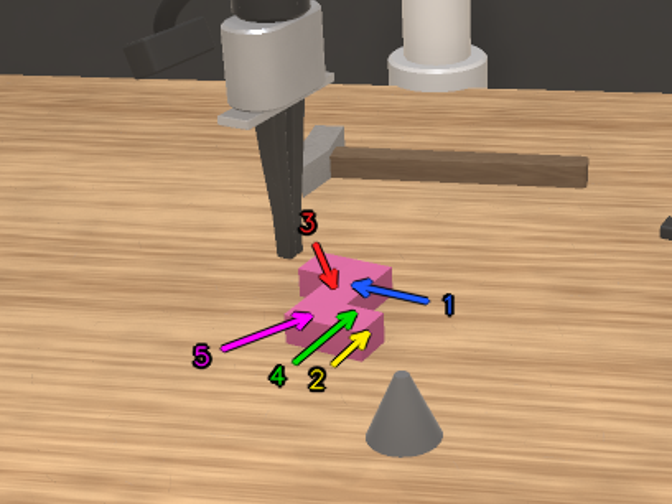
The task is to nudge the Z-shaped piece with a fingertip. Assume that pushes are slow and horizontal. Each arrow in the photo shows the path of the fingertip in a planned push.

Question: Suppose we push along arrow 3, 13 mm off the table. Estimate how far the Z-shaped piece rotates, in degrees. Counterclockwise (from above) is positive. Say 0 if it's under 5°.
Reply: 0
